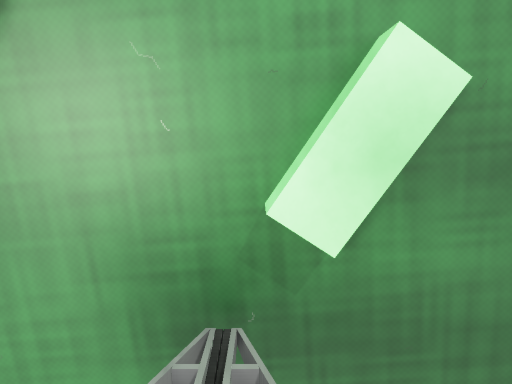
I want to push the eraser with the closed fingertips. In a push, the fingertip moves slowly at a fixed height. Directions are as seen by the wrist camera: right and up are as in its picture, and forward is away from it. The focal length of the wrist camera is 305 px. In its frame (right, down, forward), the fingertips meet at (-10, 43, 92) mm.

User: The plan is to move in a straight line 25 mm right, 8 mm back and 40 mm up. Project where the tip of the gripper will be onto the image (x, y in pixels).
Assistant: (311, 203)

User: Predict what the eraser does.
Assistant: It slides along with almost no turn.
